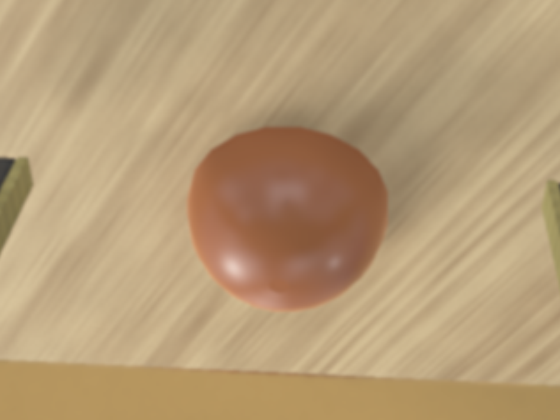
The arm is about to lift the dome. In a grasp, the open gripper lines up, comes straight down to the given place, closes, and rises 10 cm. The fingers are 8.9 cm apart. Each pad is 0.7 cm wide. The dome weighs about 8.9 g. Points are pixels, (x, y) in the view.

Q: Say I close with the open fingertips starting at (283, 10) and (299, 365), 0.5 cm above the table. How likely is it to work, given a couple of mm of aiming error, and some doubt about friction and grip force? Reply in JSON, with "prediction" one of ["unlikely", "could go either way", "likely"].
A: {"prediction": "likely"}
